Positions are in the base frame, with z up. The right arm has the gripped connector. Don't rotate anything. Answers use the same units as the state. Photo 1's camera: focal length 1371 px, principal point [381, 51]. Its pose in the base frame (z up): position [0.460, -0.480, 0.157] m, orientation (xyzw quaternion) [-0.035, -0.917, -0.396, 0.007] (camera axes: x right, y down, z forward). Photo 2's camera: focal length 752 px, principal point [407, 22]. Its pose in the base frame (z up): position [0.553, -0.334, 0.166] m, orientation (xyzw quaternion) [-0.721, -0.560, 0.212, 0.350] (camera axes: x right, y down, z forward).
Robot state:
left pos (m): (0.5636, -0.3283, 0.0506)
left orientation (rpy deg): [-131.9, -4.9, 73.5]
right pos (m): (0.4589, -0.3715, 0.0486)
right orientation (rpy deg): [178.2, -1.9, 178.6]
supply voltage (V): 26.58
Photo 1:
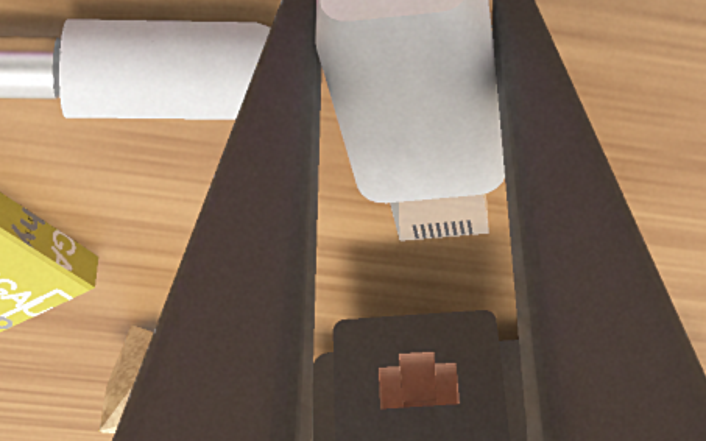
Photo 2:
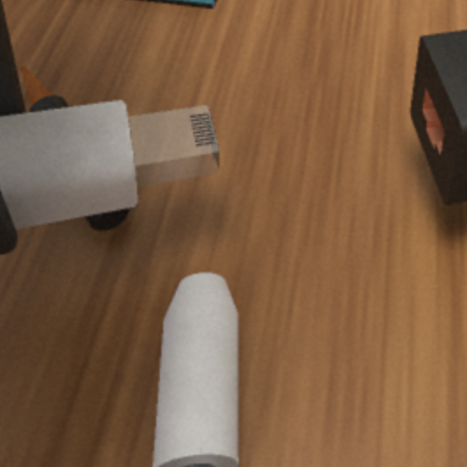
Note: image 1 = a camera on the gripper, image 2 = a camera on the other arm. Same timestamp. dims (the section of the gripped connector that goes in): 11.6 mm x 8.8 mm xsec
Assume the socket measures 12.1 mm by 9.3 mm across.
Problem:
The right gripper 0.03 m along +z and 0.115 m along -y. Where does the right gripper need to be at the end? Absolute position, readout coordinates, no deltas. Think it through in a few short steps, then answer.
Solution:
Now at (0.4589, -0.3715, 0.0486)
Move by (0.0000, -0.1150, 0.0300)
x: 0.4589 + 0.0000 = 0.4589
y: -0.3715 - 0.1150 = -0.4865
z: 0.0486 + 0.0300 = 0.0786
Answer: (0.4589, -0.4865, 0.0786)
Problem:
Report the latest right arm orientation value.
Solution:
[178.2, -1.9, 178.6]
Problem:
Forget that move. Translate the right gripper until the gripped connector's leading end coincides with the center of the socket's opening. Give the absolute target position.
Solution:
(0.4638, -0.3284, 0.0487)
